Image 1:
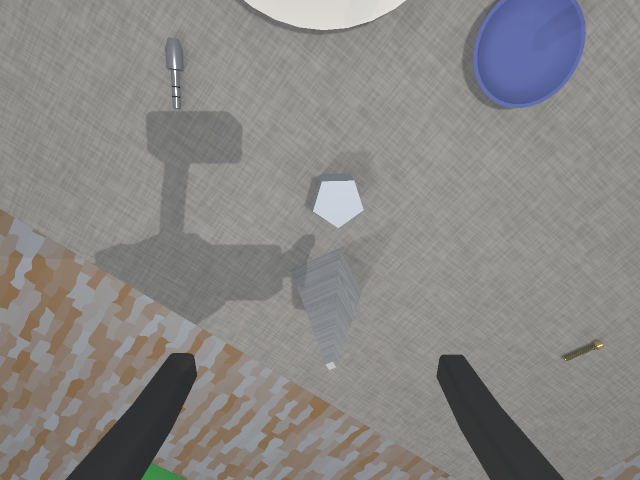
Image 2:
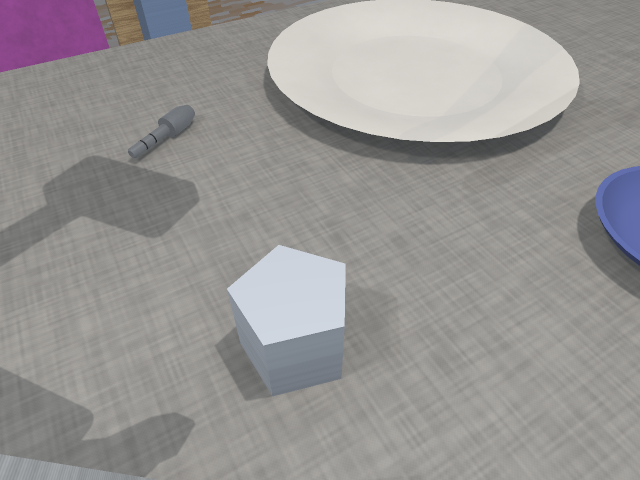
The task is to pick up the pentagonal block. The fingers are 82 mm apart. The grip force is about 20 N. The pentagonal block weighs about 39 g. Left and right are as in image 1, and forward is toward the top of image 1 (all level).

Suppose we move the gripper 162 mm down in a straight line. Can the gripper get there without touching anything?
Yes
